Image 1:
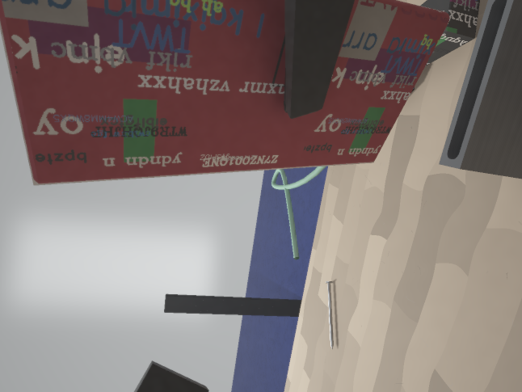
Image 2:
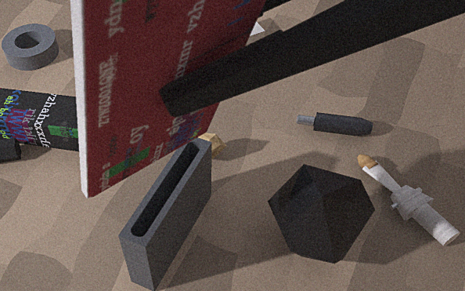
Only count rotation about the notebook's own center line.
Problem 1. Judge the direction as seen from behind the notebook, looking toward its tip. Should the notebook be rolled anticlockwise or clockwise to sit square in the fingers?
clockwise
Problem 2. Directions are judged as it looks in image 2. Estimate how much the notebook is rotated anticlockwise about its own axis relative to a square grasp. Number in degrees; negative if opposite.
14.0
